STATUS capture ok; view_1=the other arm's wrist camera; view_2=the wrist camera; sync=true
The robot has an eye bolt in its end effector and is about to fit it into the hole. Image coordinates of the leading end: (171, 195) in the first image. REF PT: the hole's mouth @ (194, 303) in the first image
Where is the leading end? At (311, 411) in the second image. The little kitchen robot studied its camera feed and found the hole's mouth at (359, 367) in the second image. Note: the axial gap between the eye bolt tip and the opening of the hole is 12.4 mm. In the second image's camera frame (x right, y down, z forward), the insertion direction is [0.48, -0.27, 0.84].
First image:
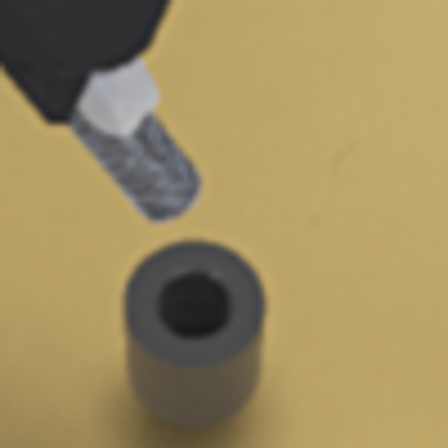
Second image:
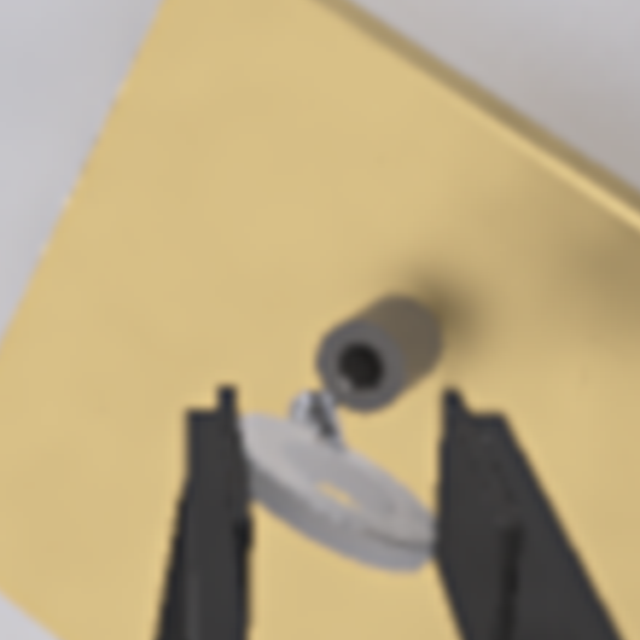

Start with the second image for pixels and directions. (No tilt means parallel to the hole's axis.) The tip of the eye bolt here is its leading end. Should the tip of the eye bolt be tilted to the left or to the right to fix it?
The tip should be tilted to the right.
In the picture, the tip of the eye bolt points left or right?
left
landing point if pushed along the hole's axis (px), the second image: (373, 367)
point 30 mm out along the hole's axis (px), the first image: (197, 15)
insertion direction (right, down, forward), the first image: [0.00, 0.41, 0.91]
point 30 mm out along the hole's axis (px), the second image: (194, 482)
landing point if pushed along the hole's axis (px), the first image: (172, 298)
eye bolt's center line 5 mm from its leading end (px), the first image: (127, 139)
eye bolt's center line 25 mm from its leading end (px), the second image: (341, 537)
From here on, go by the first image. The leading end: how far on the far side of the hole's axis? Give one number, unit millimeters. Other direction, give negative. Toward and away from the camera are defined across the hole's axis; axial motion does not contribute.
0.3
